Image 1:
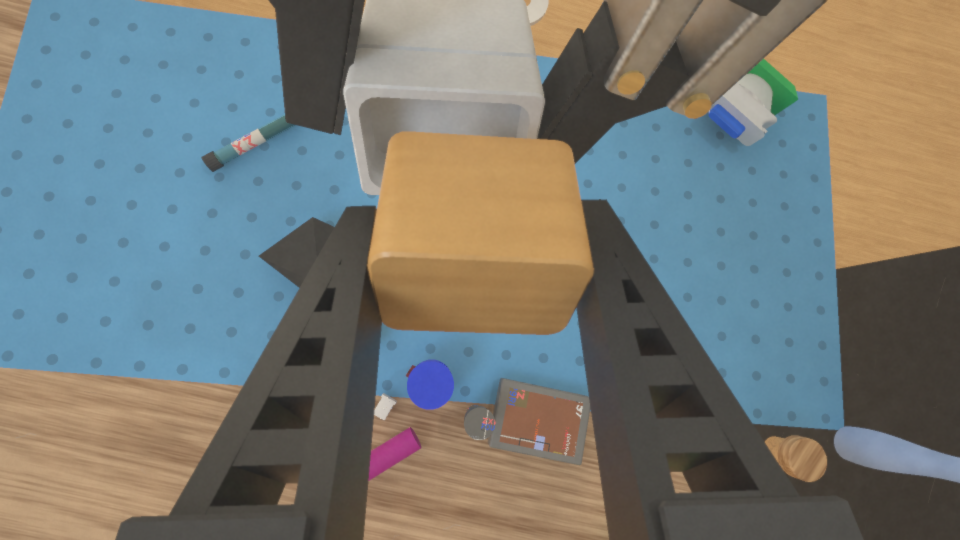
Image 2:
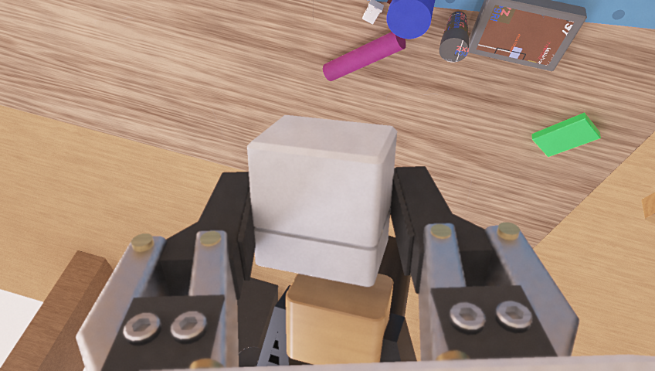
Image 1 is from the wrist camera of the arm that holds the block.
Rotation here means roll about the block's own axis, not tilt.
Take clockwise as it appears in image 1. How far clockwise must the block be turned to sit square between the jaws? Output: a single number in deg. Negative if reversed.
-5
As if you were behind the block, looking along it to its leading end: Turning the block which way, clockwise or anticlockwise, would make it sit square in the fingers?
Anticlockwise
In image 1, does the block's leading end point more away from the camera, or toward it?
Away
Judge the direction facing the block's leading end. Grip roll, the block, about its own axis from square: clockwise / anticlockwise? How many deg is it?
5° anticlockwise
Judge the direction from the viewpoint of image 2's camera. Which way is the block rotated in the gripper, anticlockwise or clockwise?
Anticlockwise
